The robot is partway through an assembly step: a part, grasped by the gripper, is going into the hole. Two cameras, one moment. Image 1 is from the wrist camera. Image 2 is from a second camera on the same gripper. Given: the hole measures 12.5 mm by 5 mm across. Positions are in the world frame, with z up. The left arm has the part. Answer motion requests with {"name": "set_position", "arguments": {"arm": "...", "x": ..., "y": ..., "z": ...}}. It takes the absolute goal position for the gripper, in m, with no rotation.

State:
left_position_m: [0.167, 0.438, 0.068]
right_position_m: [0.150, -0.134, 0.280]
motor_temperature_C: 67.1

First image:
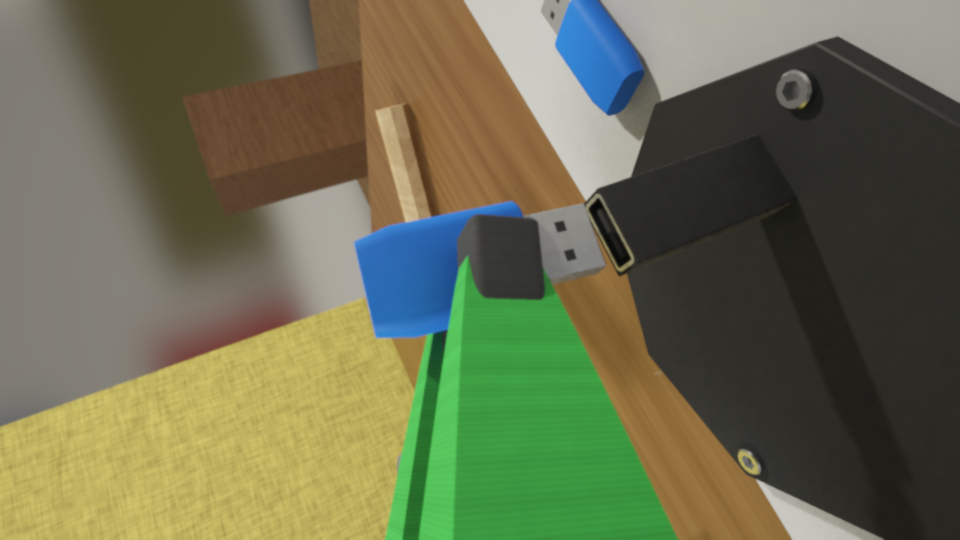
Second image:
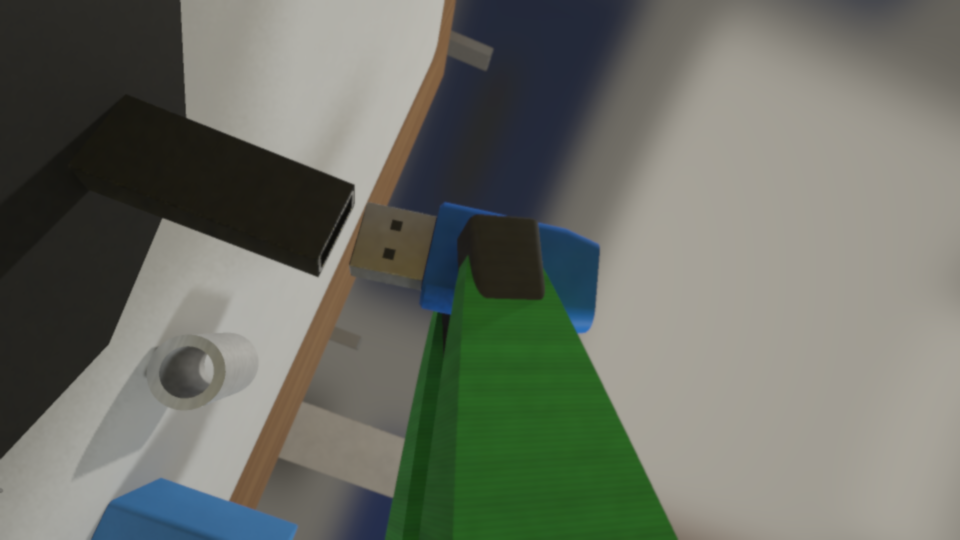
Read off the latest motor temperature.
67.1 C

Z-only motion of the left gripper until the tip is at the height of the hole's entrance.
{"name": "set_position", "arguments": {"arm": "left", "x": 0.167, "y": 0.438, "z": 0.064}}
